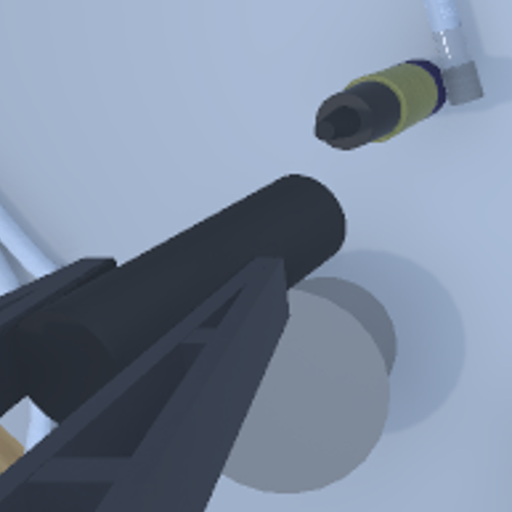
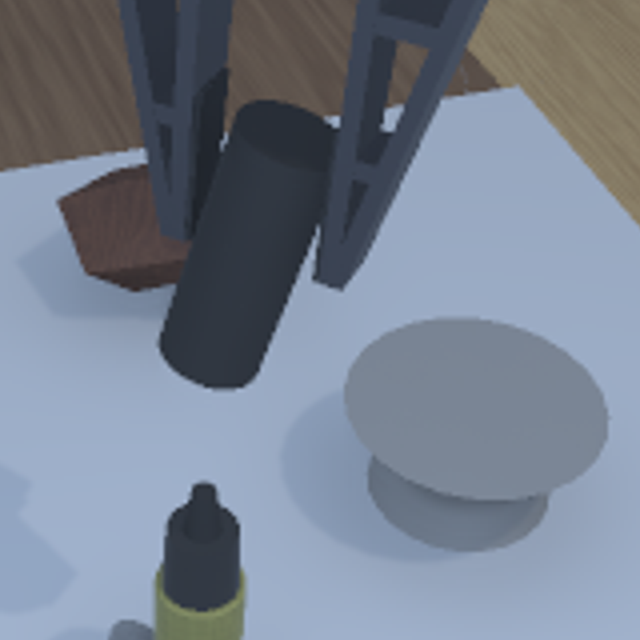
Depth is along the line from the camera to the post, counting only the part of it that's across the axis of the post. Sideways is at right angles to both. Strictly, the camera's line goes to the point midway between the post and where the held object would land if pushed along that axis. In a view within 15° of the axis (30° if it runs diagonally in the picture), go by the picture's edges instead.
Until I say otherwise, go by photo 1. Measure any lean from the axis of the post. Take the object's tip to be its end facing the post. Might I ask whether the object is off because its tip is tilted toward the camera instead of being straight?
Yes
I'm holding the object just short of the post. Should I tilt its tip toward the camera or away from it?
Away from the camera.
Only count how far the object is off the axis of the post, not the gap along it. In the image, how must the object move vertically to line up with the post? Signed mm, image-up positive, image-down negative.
+14.3 mm
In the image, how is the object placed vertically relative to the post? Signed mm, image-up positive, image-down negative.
-14.3 mm
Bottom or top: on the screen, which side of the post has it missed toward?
bottom
